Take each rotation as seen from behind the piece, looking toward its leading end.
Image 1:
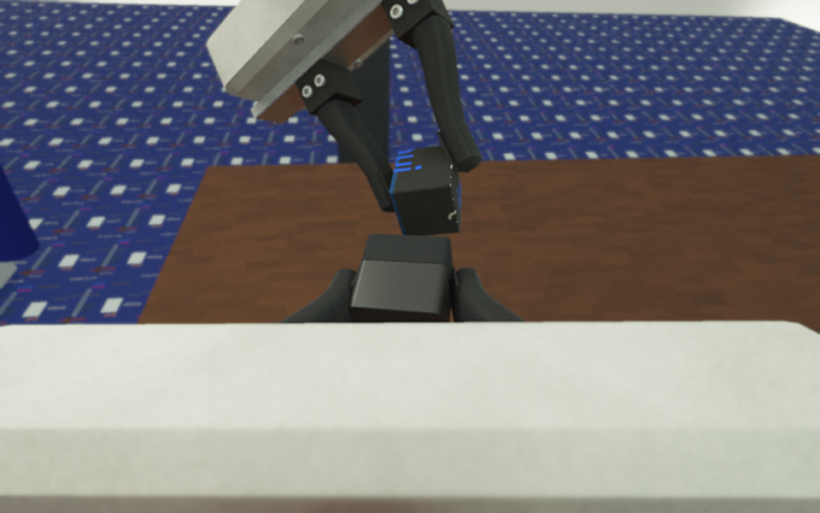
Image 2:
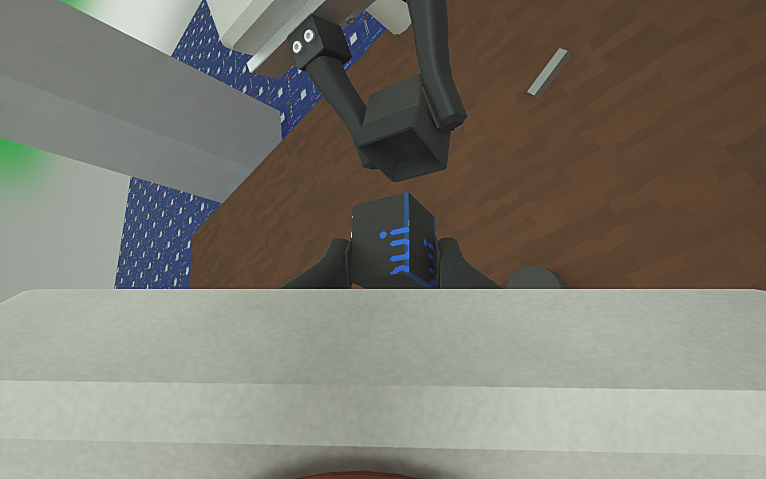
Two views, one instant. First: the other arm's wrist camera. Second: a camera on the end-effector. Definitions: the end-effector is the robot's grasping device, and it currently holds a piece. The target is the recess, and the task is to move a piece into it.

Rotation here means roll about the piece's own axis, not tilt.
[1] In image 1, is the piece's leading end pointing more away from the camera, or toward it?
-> toward
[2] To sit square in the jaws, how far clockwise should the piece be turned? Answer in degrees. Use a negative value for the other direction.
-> +26
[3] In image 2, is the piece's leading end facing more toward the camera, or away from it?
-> away
